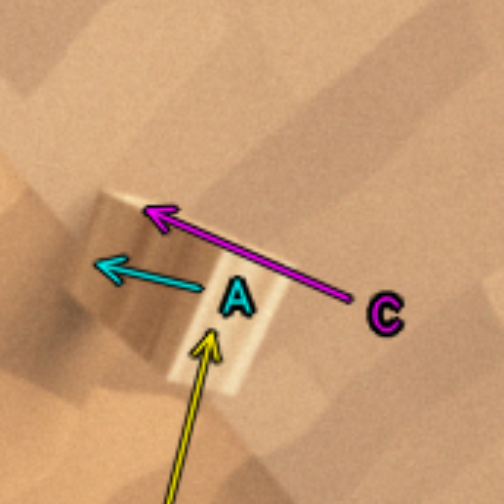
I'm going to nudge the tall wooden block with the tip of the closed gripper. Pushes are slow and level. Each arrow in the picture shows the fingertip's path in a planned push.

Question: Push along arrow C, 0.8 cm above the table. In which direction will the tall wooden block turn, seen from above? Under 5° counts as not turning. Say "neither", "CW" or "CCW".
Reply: CCW
